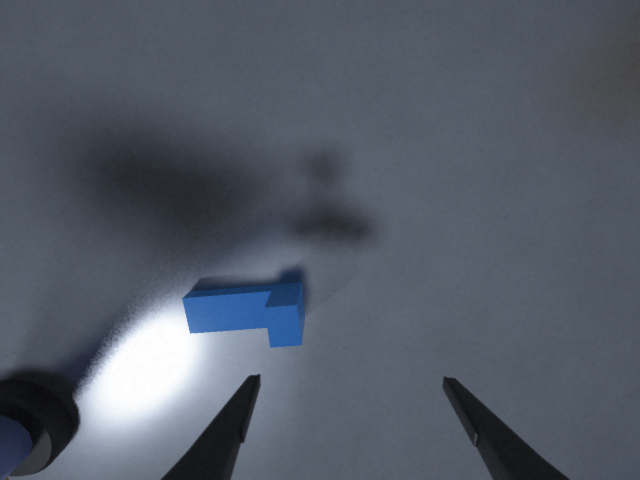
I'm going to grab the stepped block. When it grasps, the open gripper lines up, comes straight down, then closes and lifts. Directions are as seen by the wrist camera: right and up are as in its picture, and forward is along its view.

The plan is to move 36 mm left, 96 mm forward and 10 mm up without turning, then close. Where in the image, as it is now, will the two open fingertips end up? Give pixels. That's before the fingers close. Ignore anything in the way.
(238, 306) and (341, 307)

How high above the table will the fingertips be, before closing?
23 mm

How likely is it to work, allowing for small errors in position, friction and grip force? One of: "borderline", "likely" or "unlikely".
likely

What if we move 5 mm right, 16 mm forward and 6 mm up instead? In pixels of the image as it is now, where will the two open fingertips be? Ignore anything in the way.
(278, 351) and (439, 353)

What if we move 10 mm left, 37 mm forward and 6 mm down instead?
(256, 359) and (396, 360)

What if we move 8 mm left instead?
(242, 379) and (424, 381)

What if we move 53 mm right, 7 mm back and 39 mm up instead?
(388, 292) and (582, 294)

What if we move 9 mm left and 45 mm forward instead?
(260, 343) and (395, 344)

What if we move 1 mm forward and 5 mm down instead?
(260, 389) and (442, 392)

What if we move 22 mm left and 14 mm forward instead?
(220, 365) and (383, 367)

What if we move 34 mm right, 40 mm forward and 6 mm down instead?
(334, 357) and (473, 358)
